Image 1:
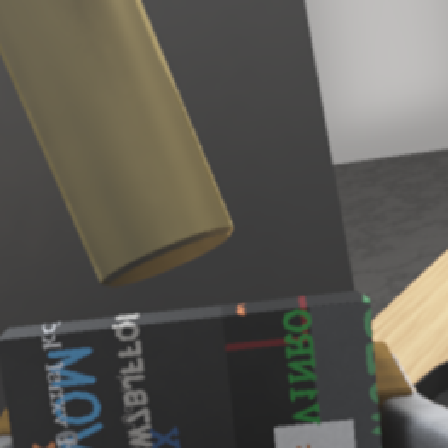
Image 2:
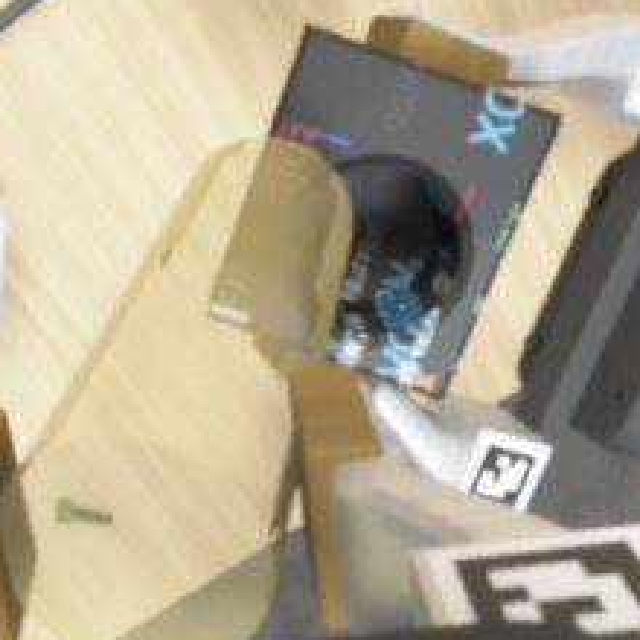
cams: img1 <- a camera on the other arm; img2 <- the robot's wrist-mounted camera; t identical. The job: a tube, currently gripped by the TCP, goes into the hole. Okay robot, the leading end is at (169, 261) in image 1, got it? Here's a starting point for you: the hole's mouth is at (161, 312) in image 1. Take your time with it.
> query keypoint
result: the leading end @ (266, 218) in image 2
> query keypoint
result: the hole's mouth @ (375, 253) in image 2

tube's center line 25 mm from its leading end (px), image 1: (118, 139)
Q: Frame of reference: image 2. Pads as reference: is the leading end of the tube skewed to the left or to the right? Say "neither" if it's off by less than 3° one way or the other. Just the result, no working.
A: right
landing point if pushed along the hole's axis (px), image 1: (175, 312)
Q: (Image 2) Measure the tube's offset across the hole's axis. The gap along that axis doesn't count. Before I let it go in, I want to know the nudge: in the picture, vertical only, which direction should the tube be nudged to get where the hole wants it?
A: Down
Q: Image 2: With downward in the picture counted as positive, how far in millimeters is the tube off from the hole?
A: -6.6 mm
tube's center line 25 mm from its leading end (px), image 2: (242, 279)
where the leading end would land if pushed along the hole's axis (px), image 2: (268, 213)
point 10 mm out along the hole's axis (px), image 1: (154, 252)
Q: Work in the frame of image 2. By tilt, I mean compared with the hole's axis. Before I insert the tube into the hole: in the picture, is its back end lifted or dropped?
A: Dropped
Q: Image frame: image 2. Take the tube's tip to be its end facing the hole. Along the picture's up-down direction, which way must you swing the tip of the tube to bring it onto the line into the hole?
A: Downward
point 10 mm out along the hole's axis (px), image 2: (379, 260)
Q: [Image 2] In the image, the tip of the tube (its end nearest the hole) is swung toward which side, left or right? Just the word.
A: right
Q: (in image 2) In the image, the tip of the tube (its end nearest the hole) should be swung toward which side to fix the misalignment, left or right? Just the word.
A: left
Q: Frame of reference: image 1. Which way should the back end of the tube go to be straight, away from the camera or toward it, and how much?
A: Toward the camera, 3 degrees.
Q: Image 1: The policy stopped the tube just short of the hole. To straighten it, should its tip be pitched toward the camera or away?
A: Its tip should be pitched away from the camera.
